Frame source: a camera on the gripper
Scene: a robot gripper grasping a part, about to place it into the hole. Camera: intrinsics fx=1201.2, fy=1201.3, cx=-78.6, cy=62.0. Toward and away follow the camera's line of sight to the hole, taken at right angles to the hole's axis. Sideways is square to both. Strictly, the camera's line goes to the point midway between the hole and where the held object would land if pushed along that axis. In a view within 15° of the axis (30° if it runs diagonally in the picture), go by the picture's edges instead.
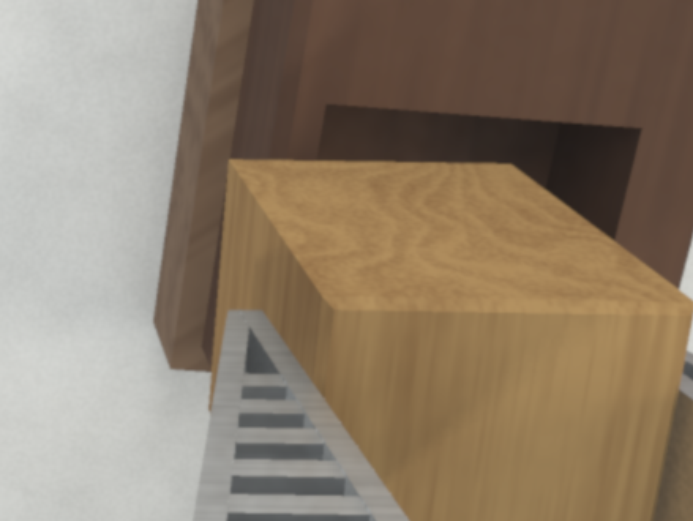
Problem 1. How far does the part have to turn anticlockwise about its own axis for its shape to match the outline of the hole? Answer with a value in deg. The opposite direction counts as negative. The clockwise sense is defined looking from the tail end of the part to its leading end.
-4
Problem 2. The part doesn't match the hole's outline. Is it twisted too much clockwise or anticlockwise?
anticlockwise
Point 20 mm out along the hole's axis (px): (523, 333)
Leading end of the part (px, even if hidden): (352, 287)
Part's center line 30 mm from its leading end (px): (447, 413)
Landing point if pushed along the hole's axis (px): (335, 265)
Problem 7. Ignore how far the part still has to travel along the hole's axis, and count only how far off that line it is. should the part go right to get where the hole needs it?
yes
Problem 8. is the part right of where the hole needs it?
no
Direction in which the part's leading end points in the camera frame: [0.02, -0.26, 0.97]
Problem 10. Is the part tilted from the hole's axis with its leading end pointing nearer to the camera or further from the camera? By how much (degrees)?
0°
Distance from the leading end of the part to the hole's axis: 15.7 mm
